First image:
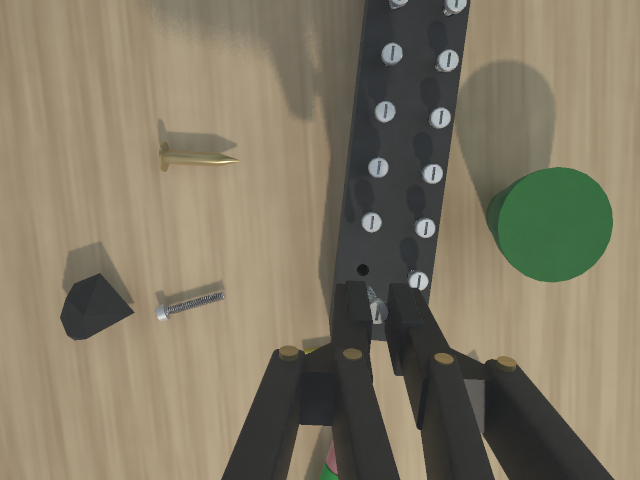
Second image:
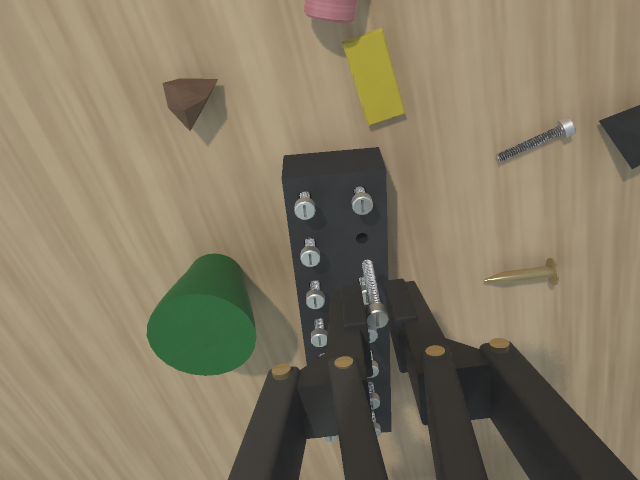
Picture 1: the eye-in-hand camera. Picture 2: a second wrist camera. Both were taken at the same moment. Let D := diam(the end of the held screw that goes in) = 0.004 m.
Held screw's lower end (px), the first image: [367, 291]
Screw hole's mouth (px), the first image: [362, 270]
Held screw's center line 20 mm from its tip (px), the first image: [373, 304]
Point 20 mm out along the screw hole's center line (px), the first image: [367, 280]
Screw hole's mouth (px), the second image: [362, 238]
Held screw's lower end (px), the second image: [367, 263]
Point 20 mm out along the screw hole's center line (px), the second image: [367, 266]
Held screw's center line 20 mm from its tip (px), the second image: [373, 298]
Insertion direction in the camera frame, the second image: [-0.04, -0.52, 0.85]
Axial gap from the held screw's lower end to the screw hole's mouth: 23 mm
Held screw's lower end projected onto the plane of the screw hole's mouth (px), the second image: [361, 231]
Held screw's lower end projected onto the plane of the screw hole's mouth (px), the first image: [362, 278]

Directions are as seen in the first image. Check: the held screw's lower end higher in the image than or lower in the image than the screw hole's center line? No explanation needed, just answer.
Lower

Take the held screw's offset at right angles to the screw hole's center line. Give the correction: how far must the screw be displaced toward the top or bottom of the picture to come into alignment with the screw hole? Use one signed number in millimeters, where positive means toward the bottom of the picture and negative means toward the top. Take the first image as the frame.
-3 mm

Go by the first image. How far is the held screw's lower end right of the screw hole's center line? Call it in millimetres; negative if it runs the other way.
0

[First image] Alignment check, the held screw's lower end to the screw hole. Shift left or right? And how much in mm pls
0 mm

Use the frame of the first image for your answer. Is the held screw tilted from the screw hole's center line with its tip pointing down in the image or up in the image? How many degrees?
Down, 1°
